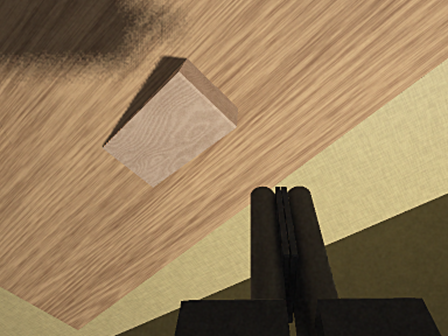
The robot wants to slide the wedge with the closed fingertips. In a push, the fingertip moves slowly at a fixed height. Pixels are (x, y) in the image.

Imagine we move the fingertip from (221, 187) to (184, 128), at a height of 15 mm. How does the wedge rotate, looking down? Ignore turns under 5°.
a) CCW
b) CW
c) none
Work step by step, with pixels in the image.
In the image, it goes mostly up.
The center of mass is at (178, 122).
The push's line passes through the center of mass.
Pushing up, through the center of mass, slides it with almost no turn.
Answer: c
